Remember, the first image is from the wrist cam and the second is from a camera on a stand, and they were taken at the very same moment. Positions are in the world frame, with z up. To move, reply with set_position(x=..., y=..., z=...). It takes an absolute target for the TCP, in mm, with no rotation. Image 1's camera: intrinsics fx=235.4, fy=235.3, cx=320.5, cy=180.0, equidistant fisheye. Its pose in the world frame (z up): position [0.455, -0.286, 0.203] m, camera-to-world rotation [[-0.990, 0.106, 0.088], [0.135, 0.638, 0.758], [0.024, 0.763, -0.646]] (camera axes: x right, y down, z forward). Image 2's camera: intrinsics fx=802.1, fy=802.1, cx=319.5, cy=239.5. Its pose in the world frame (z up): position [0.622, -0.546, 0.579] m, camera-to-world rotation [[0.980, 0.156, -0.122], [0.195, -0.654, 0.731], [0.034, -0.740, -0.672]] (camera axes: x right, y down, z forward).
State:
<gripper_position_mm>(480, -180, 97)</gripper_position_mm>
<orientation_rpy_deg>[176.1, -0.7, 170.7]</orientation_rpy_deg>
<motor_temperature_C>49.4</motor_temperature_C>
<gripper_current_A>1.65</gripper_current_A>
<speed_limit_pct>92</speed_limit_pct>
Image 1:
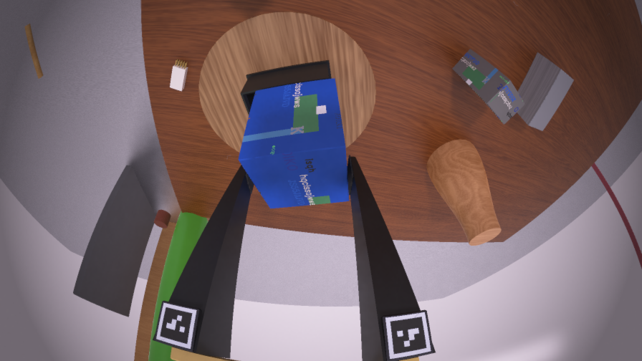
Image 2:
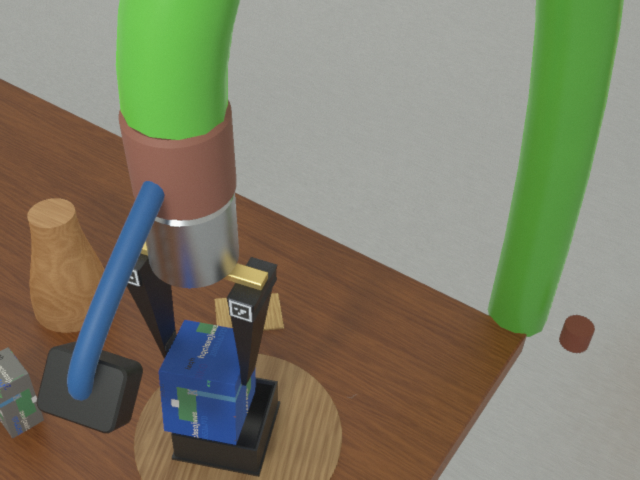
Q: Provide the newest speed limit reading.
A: 92%
